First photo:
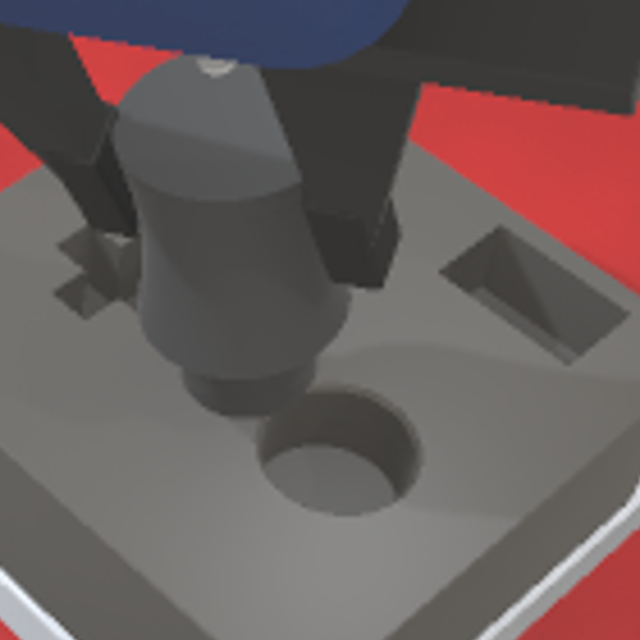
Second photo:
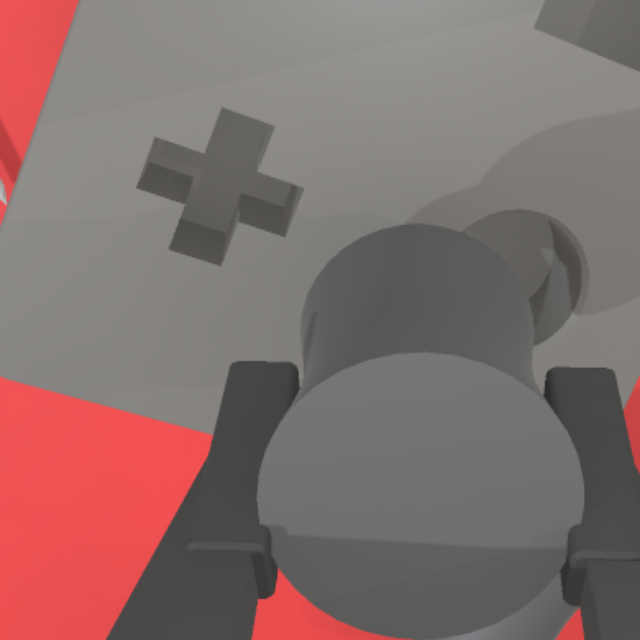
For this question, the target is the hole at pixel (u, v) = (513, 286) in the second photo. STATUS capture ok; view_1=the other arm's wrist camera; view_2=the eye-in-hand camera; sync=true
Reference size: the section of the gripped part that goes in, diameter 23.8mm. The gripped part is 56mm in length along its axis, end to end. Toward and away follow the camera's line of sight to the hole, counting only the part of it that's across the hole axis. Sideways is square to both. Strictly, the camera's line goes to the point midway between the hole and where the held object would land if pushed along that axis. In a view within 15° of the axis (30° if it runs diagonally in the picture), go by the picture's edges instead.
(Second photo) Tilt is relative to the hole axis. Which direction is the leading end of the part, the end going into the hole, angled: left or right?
right

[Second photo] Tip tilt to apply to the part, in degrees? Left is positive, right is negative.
+9°

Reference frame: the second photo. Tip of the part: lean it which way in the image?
Left

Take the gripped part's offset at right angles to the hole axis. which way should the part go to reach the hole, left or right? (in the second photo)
right

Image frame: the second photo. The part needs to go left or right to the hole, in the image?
Right

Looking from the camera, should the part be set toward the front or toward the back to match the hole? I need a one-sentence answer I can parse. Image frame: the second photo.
It should be set toward the back.
